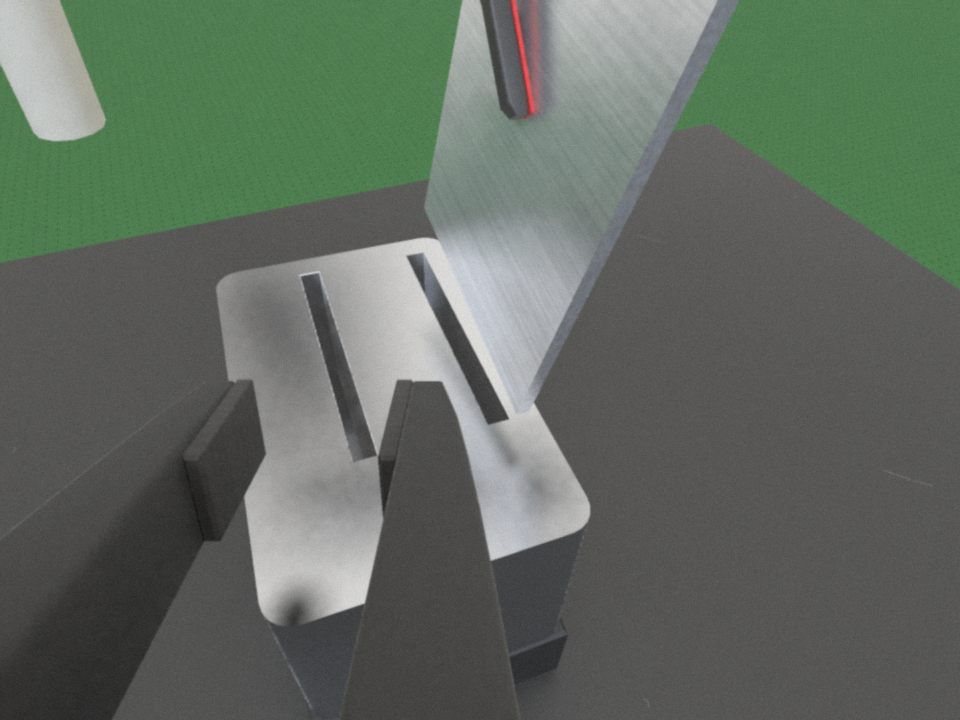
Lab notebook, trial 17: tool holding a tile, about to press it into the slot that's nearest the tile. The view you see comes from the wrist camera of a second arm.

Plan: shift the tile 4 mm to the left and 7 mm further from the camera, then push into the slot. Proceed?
No. Tilt the tile's back end 10 degrees to the left and 7 degrees further from the camera, pivoting on its bottom. Then make that move, and slide it straight in.
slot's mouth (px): [451, 326]
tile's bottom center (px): [470, 299]
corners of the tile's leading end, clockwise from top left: [423, 208], [434, 207], [528, 412], [516, 414]
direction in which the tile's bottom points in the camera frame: [-0.21, 0.59, 0.78]
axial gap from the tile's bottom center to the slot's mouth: 14 mm
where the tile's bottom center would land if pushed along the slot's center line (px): [469, 345]
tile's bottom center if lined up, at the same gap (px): [451, 280]
